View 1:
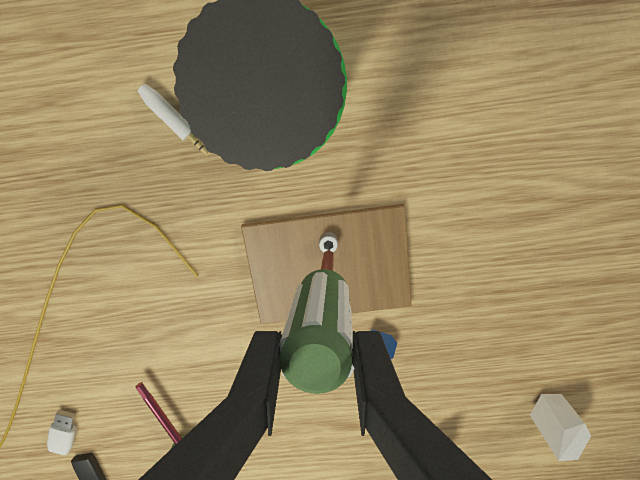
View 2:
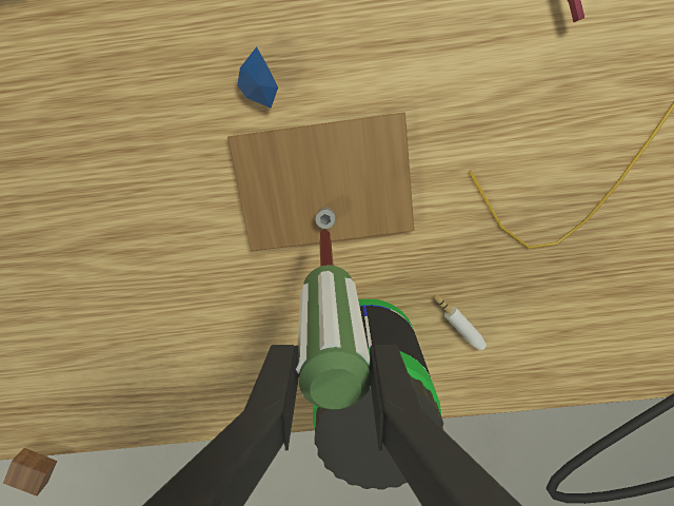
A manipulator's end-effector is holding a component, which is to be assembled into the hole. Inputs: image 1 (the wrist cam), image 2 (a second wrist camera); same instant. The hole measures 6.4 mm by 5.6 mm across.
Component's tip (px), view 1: (328, 254)
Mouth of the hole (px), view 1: (328, 245)
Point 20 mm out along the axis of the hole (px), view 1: (329, 257)
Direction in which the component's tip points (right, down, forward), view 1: [0.05, -0.23, 0.97]
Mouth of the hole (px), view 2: (325, 219)
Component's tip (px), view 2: (324, 234)
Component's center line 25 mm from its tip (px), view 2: (326, 254)
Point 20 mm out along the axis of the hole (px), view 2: (324, 228)
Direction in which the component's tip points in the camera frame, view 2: [-0.05, -0.40, 0.91]
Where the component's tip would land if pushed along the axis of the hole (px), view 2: (325, 223)
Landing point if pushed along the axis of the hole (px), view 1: (327, 241)

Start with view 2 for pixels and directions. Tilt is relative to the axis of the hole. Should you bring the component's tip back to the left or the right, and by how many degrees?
The right, 3°

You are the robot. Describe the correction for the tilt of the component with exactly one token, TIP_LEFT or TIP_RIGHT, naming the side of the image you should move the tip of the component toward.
TIP_RIGHT

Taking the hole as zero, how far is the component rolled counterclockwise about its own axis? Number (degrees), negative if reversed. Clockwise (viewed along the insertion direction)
-7

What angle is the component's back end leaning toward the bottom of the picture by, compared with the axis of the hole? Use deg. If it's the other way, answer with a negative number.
6

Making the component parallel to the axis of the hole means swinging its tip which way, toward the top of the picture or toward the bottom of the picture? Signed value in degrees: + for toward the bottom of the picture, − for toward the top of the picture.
6

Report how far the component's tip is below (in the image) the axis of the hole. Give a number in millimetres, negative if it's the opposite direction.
2.5

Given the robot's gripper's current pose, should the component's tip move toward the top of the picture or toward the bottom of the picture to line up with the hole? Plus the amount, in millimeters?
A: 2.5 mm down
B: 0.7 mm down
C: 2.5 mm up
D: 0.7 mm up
C

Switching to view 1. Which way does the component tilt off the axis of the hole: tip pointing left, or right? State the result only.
Right

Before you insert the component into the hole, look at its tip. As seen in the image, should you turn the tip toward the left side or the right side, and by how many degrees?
The left side, 3 degrees
